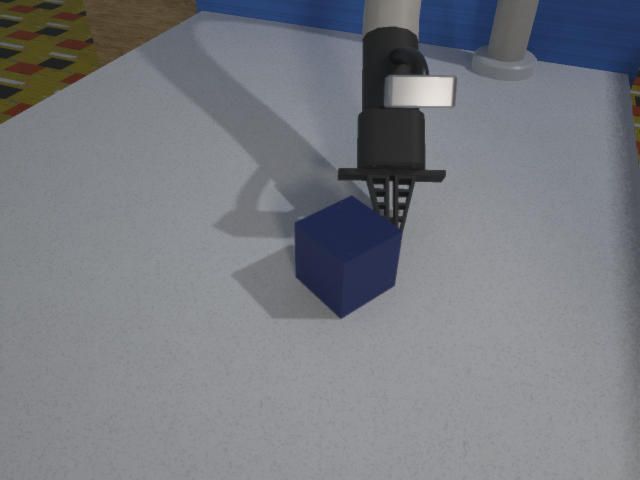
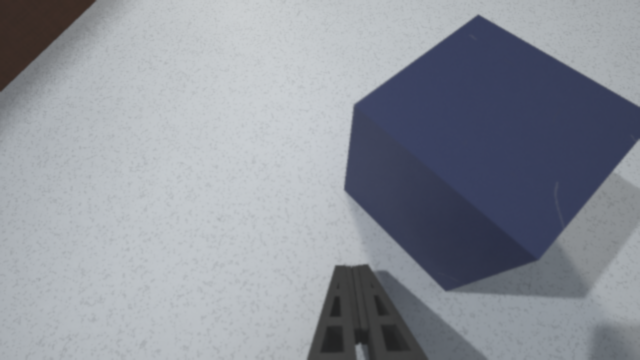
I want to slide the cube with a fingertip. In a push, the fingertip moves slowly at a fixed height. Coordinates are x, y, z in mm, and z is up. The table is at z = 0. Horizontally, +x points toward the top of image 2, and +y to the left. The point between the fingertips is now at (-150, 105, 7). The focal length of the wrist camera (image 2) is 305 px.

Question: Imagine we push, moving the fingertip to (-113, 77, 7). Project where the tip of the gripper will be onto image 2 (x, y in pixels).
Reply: (412, 183)

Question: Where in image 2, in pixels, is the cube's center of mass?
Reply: (460, 162)

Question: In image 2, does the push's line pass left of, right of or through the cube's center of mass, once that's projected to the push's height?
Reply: Left of it

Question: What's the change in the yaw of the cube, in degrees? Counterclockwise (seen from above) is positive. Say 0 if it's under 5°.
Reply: -15
